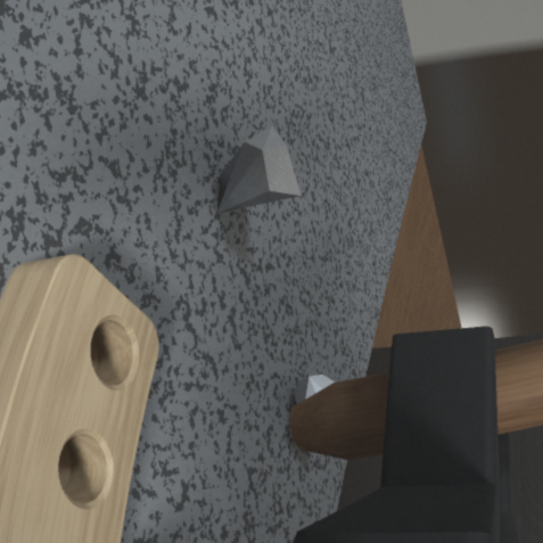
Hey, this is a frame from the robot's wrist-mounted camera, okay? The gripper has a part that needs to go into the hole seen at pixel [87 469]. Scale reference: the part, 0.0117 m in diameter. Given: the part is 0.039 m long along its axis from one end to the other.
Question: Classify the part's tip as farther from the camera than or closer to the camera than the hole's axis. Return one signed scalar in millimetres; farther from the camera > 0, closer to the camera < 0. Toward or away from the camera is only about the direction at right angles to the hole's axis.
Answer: -6.0

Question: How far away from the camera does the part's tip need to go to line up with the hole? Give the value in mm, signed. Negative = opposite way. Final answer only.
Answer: 6.0

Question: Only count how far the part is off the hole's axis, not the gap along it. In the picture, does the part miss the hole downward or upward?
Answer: It misses upward in the picture.

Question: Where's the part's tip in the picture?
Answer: [300, 427]

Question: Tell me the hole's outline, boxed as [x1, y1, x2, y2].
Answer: [62, 434, 110, 503]

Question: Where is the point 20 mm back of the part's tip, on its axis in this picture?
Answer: [426, 406]

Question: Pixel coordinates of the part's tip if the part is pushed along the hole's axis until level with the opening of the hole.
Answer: [67, 420]

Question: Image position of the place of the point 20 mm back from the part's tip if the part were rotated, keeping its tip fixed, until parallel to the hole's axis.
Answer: [429, 423]

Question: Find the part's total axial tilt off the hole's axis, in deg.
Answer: 7

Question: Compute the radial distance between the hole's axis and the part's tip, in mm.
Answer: 11.0
